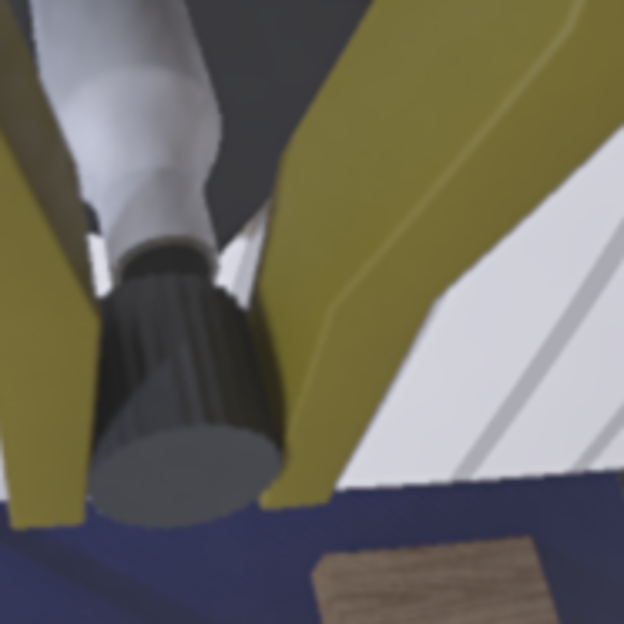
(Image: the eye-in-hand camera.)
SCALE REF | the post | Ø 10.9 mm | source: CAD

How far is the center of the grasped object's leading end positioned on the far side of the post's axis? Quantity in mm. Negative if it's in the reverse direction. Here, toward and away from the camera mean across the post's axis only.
-1
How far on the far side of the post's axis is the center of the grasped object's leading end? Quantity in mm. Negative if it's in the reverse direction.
-1
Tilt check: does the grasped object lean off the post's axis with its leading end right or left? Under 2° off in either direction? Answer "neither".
neither
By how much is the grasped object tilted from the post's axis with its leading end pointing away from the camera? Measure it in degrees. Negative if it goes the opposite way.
0.0
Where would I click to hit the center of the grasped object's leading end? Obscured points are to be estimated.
[158, 333]
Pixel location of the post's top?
[165, 275]
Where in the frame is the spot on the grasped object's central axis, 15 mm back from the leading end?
[183, 472]
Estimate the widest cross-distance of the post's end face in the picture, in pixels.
112 px
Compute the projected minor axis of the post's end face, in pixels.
73 px
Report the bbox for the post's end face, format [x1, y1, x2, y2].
[110, 236, 220, 312]
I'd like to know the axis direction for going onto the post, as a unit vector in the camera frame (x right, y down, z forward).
[-0.08, -0.76, 0.65]
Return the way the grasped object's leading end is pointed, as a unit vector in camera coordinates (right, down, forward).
[-0.08, -0.76, 0.65]
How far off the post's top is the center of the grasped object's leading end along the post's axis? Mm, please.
7 mm
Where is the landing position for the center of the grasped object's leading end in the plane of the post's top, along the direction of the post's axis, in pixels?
[147, 275]
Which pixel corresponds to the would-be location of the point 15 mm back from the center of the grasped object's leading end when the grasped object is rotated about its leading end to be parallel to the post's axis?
[183, 472]
